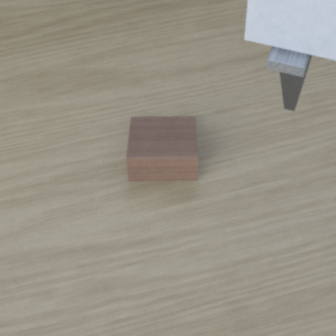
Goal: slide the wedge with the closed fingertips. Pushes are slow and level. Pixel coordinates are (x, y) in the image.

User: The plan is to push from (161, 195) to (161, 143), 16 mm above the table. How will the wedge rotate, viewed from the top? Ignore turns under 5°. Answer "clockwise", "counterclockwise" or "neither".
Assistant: neither
